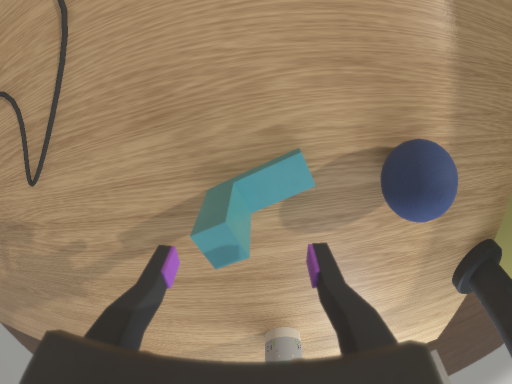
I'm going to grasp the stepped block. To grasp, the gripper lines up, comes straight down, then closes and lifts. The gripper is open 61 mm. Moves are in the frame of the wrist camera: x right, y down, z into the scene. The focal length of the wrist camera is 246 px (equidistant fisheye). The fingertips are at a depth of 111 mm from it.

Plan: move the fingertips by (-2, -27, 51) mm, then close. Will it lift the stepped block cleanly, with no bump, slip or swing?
No.
